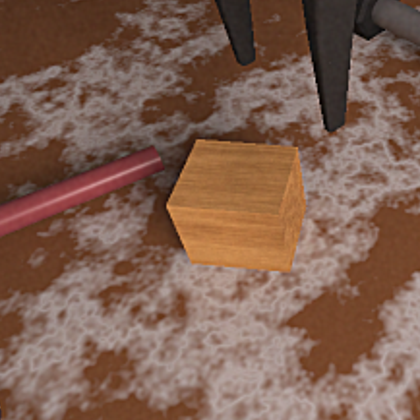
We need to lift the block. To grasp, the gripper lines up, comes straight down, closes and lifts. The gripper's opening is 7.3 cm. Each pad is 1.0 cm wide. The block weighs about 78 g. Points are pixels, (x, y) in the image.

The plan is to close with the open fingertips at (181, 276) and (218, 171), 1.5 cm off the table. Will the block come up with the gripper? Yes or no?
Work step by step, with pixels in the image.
Way in: clear.
The fingers overlap it by 3.5 cm from their tips.
Width at the pads: 4.6 cm
Once gripped, the pads press on it head-on.
Weight: about 78 g
Center of mass: (243, 206), 2.6 cm horizontally from the middle of where it's gripped
The pads can hold that.
Answer: Yes
